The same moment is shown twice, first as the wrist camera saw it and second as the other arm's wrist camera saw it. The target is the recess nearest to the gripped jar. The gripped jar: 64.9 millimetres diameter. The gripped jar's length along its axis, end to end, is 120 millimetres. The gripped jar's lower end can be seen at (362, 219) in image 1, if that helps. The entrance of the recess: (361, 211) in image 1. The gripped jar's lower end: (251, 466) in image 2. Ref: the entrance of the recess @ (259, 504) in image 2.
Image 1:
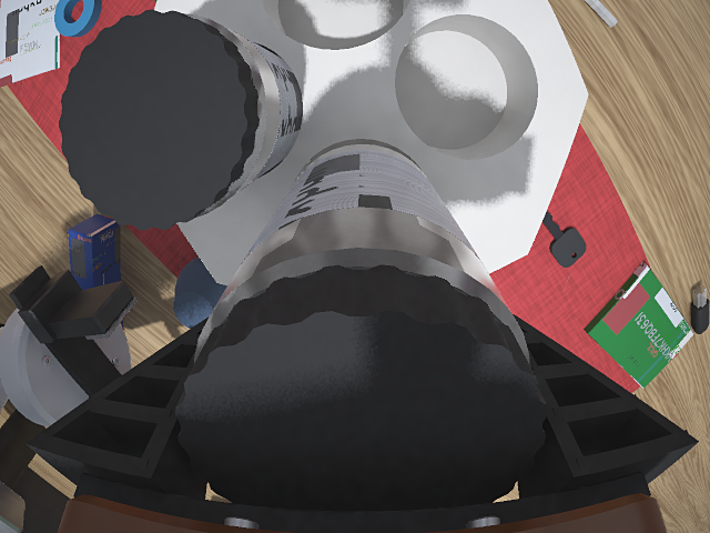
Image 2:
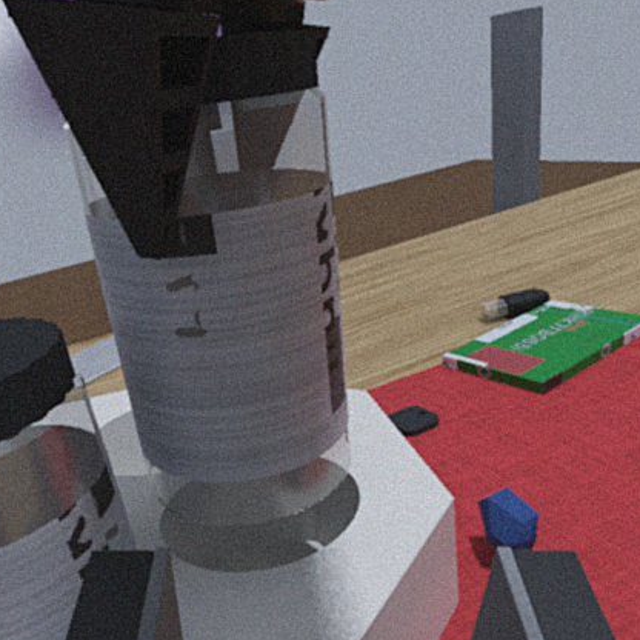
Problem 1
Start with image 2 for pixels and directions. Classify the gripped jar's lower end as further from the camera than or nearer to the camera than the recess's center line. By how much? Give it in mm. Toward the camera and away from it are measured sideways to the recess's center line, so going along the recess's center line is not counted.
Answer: Further, 0.6 mm
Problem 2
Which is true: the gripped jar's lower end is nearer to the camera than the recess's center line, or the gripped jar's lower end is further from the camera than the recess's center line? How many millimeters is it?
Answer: Further, 0.6 mm
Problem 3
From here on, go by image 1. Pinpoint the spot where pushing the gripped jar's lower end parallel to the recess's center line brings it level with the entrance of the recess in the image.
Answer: (362, 210)
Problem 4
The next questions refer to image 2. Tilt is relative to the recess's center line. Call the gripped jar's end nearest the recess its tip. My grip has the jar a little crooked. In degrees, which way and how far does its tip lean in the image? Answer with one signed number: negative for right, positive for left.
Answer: 2.4°
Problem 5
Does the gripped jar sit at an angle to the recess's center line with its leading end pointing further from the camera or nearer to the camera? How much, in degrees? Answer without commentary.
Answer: Further, 1.4°
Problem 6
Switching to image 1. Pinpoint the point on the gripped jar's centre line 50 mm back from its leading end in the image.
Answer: (362, 273)
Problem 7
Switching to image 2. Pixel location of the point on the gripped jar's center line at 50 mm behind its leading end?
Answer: (228, 320)
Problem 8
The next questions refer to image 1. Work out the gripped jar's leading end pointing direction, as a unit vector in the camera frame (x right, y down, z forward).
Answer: [0.02, -0.44, 0.90]
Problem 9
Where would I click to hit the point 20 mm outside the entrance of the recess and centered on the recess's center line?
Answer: (361, 224)
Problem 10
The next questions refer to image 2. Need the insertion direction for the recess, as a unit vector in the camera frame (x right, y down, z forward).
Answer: [0.15, 0.88, 0.44]
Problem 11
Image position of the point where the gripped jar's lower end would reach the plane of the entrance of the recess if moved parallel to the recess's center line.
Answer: (258, 503)
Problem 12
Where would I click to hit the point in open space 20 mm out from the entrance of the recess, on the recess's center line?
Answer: (249, 452)
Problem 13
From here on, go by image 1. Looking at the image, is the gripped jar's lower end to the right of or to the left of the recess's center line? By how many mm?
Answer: Right, 0.5 mm
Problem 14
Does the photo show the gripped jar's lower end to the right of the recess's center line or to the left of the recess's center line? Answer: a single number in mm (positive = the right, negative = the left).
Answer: 0.5
